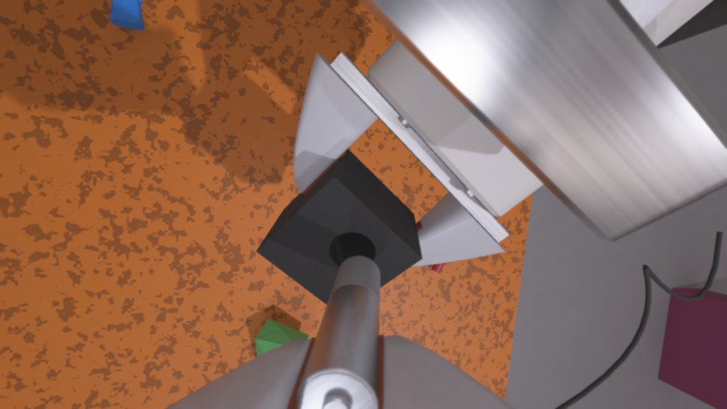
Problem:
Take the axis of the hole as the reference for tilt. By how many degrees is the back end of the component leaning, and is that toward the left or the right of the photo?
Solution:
2°, toward the left.
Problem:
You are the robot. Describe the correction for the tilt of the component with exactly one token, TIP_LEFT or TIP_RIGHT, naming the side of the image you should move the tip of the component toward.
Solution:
TIP_LEFT
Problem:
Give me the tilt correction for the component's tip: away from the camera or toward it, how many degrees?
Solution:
Toward the camera, 15°
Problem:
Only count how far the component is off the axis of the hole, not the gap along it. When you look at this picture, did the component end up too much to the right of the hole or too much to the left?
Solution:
right
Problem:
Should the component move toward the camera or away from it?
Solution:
toward
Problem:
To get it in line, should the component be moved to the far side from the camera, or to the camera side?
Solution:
To the camera side, 3 mm.
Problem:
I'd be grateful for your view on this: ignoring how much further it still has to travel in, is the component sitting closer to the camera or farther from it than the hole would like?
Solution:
farther
